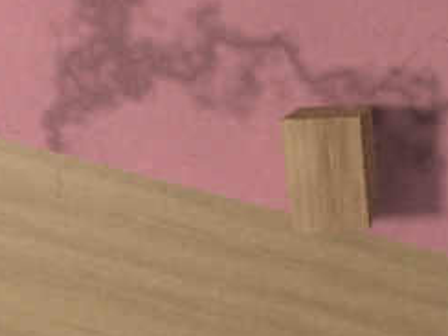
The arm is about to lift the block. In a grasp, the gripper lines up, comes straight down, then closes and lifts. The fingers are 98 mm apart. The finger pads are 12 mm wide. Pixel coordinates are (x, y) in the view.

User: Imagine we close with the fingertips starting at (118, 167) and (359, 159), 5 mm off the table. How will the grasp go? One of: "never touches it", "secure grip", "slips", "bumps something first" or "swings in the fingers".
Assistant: bumps something first
